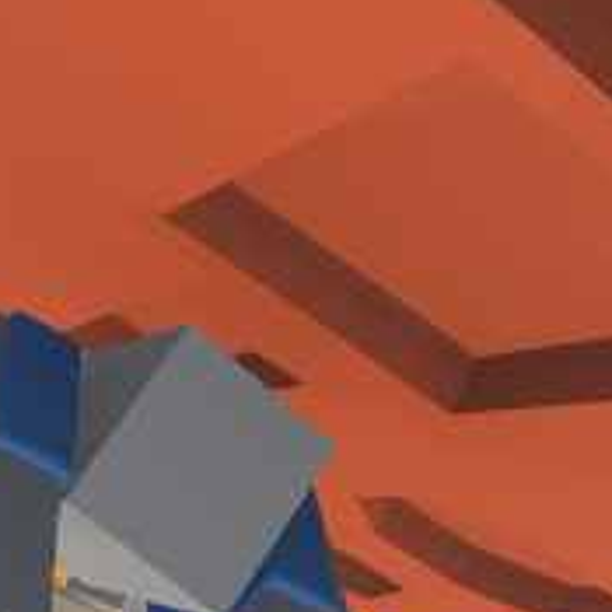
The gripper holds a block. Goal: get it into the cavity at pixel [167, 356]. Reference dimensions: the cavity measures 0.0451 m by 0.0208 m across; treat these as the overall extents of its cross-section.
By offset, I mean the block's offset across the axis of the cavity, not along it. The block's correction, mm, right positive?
-3.9 mm
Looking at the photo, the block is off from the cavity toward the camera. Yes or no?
Yes
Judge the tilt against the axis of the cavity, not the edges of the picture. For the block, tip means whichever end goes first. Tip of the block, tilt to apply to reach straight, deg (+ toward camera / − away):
2.0°
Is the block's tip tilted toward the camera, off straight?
No.
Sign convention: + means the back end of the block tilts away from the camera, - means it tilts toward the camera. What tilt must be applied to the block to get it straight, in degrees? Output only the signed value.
+2.0
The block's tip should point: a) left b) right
a
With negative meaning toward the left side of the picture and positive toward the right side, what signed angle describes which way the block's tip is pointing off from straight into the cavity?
+6.8°
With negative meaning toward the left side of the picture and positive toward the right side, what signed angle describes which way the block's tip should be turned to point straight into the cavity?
-6.8°
